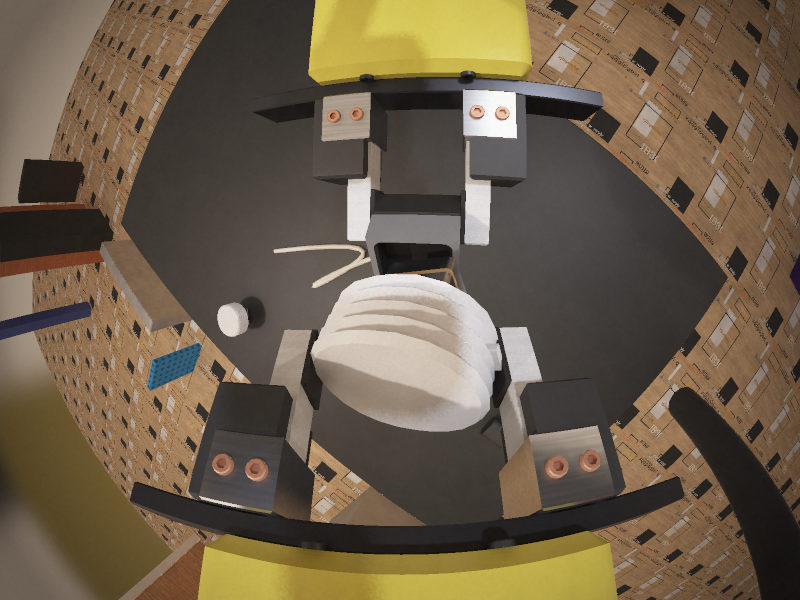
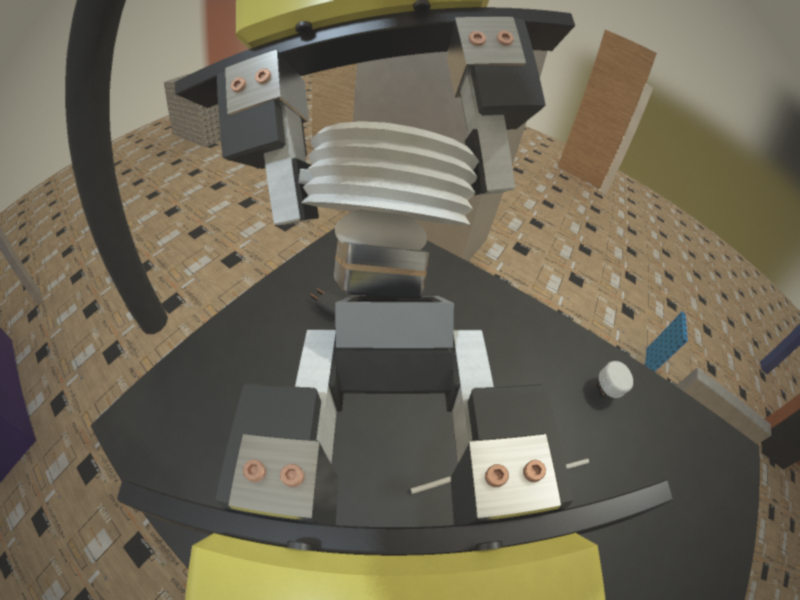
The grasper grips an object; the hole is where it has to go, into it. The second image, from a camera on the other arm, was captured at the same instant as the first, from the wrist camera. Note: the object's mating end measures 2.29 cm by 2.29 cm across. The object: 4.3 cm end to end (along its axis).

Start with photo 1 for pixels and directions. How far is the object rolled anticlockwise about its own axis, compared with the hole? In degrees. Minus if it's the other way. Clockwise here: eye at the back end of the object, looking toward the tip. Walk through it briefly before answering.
Across its tip, its midline runs from x=403, y=286 to x=462, y=281
Matched to the hole, that would run from x=401, y=279 to x=463, y=288
So it's rolled about 18° anticlockwise
Answer: +18
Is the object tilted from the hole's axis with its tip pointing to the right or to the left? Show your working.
Tip at x=431, y=284
30 mm back along its center line: x=408, y=356
If it were straight, that would be at x=422, y=365
The difference has a component of 15.4 px to the left
At about 3.49 px/mm, that's 15.4 / 3.49 = 4.4 mm
Its back end leans asin(4.4 / 30) = 8° that way, so its tip points to the right
Answer: Right
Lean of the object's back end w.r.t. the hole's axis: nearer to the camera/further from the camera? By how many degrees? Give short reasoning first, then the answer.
If it were straight, the object would be seen about 52° from end-on
It's seen about 45° from end-on
Its back end leans 52 - 45 = 7° nearer to the camera, so its tip points further from the camera
Answer: 7° nearer
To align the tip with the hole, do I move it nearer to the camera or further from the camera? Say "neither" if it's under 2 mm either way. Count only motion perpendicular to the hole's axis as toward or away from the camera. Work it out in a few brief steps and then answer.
Photo 1: tip at x=431, y=284, hole at x=414, y=269
Photo 2: tip at x=374, y=288, hole at x=394, y=298
Let g be the gap along the axis, d the offset away from photo 1's camera, and s the offset to the right in photo 1
s ≈ 6.3 mm
In photo 1 it looks 4.0 mm out along the axis: 0.76 g + 0.64 d - 0.02 s = 4.0
In photo 2 it looks 3.0 mm out along the axis: 1.0 g + 0.07 d + 0.01 s = 3.0
Solving: g = 2.7 mm, d = 3.2 mm
Answer: Nearer
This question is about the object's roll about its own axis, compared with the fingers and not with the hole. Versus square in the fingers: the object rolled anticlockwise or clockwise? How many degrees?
21° anticlockwise
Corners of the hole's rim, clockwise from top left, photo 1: x=375, y=244, x=449, y=246, x=448, y=292, x=385, y=288
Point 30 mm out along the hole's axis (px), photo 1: x=402, y=349
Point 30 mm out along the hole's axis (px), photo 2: x=395, y=196
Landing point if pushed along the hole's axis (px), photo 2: x=374, y=297
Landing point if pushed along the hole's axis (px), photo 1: x=432, y=277
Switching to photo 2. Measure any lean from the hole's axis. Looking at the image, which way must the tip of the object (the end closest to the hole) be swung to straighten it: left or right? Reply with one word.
right
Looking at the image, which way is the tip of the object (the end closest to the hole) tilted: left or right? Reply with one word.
left
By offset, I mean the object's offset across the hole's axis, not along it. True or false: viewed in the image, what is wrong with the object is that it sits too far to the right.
False
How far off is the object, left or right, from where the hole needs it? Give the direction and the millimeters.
5.8 mm left
